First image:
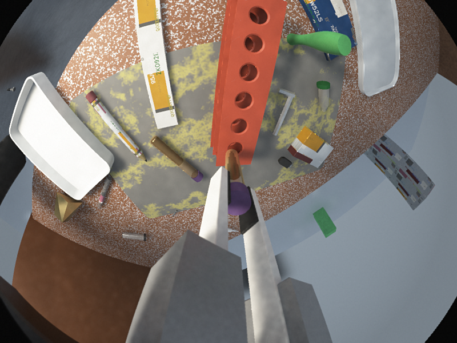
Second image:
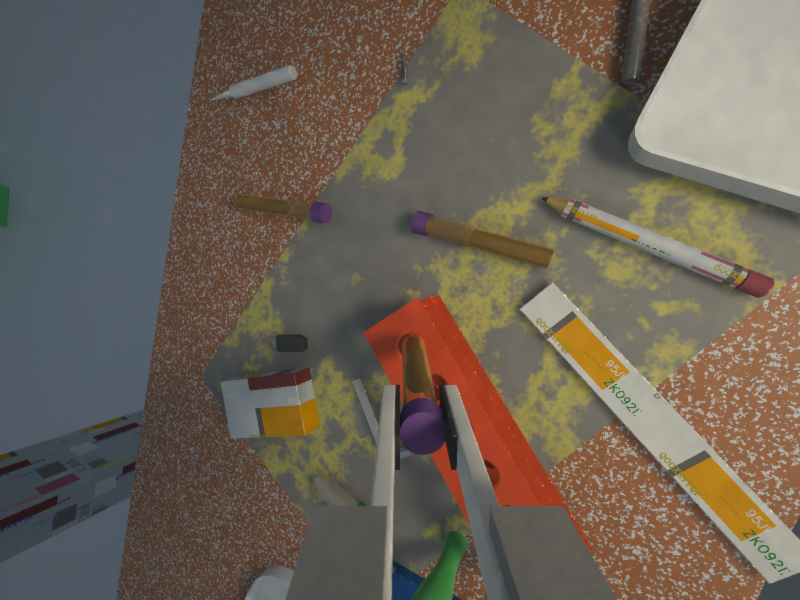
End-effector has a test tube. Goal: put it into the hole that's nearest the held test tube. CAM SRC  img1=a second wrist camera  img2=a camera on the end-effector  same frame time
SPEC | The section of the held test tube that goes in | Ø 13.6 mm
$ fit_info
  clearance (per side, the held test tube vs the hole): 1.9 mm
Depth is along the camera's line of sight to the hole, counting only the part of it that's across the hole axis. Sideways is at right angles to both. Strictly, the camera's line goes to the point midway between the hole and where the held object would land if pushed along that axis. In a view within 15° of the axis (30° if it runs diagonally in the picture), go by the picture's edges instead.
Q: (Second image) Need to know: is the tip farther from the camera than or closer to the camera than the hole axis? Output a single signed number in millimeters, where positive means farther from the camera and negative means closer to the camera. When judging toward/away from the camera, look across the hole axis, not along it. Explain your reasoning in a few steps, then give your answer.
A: The second image: tip at [413, 344], hole at [410, 347]
The first image: tip at [231, 154], hole at [235, 149]
Let g be the gap along the axis, d the offset away from the second image's camera, and s the offset downward in the second image
s ≈ -0.5 mm
In the second image it looks -2.4 mm out along the axis: 0.42 g + 0.91 d = -2.4
In the first image it looks 3.6 mm out along the axis: 0.62 g + 0.46 d - 0.64 s = 3.6
Solving: g = 11.0 mm, d = -7.7 mm
Answer: -7.7

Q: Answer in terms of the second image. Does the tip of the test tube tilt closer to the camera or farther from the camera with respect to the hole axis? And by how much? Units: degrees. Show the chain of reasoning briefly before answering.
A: Tip at [413, 344]
50 mm back along its center line: [417, 378]
If it were straight, that would be at [374, 362]
The difference has a component of 27.4 px closer to the camera
At about 1.87 px/mm, that's 27.4 / 1.87 = 14.7 mm
Its tail end leans asin(14.7 / 50) = 17° that way, so its tip points farther from the camera
Answer: 17 degrees farther
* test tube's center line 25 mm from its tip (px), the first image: [232, 161]
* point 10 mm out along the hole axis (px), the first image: [238, 154]
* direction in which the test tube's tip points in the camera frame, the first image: [-0.01, -0.37, 0.93]
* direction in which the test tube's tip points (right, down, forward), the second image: [0.00, -0.20, 0.98]
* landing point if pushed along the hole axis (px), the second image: [419, 341]
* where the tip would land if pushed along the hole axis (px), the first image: [229, 149]

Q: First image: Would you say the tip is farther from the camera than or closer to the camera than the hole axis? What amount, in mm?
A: 3.9 mm closer

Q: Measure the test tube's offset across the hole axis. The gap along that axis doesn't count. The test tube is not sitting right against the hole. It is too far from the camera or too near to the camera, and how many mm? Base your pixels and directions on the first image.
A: Too near to the camera, by 3.9 mm.
